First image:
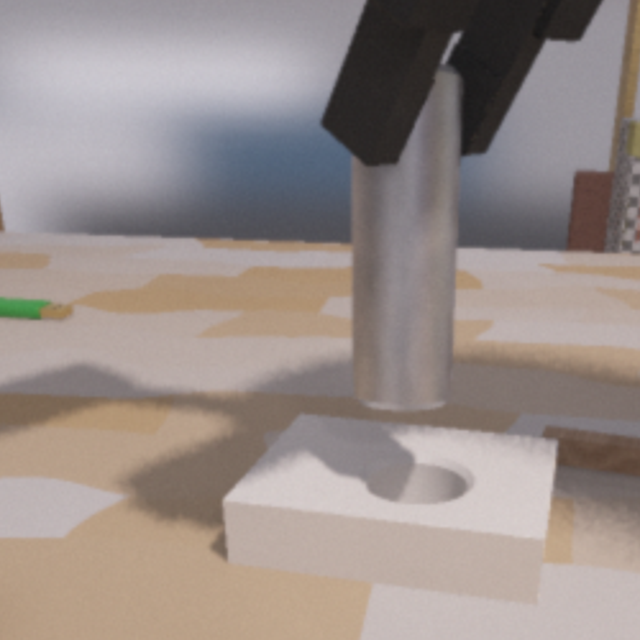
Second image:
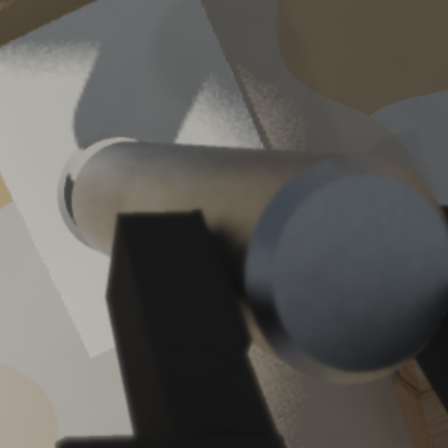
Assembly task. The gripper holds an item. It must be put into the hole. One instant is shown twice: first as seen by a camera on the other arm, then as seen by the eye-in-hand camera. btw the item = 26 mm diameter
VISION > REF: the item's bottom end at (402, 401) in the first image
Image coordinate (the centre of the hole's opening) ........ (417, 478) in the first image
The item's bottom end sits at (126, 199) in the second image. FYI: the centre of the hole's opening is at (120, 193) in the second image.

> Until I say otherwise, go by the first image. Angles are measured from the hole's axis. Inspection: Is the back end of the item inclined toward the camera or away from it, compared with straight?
The back end is inclined 9° away from the camera.
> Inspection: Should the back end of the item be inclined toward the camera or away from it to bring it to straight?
The back end should be inclined 9° toward the camera.
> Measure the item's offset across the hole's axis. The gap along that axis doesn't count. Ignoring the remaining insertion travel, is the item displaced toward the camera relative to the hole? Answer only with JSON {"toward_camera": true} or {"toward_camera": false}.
{"toward_camera": true}
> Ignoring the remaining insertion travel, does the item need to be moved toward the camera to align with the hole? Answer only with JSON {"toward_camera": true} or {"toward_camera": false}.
{"toward_camera": false}
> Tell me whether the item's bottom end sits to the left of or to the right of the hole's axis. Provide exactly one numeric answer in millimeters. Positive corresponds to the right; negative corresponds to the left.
-4.5
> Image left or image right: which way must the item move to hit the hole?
Image right
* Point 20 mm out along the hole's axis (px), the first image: (419, 410)
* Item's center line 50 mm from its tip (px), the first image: (405, 198)
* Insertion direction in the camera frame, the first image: [-0.02, 0.88, 0.47]
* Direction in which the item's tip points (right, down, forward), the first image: [-0.02, 0.95, 0.33]
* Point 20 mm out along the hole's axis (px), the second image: (138, 210)
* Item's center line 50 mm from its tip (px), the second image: (238, 234)
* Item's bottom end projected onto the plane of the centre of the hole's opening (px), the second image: (107, 181)
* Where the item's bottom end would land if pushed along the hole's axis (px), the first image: (400, 478)
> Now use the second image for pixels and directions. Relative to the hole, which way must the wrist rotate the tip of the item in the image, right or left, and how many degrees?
Right, 7 degrees
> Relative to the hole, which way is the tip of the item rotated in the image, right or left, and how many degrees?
Left, 7 degrees
